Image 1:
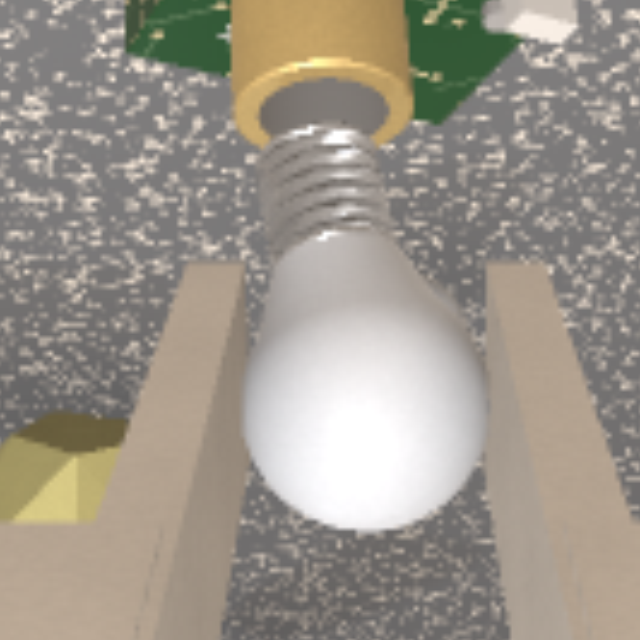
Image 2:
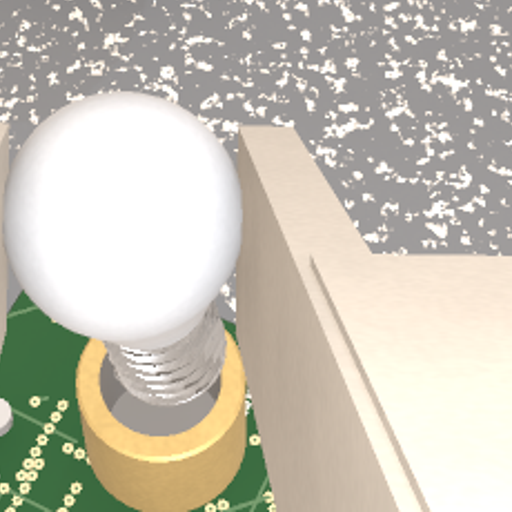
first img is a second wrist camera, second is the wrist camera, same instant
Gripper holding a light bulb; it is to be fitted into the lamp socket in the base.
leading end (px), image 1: (313, 154)
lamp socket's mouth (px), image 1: (323, 114)
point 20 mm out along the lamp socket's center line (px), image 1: (333, 274)
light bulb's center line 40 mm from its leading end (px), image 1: (386, 497)
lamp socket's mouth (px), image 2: (160, 377)
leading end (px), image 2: (170, 353)
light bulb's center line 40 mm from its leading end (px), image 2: (103, 159)
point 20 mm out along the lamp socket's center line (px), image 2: (152, 291)
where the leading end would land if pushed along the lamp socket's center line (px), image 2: (171, 372)
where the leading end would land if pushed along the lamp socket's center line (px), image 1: (311, 118)
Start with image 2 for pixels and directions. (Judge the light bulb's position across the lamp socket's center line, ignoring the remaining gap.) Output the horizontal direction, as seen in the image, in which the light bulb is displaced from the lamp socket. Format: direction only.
right
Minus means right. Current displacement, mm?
-1 mm
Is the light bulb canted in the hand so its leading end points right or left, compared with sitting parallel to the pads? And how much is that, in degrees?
right, 11 degrees
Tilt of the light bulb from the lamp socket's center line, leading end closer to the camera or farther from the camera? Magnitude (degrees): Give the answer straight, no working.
closer, 1 degree
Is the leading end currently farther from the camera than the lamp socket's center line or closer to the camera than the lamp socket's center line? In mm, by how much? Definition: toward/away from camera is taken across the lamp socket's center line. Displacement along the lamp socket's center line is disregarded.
0 mm
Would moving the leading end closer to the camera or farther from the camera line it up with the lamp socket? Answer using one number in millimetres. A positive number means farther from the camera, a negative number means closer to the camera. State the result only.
0
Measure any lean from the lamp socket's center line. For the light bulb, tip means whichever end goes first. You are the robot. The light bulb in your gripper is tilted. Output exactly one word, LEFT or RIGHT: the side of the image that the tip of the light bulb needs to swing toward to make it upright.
LEFT
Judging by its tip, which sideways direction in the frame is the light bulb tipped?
Right
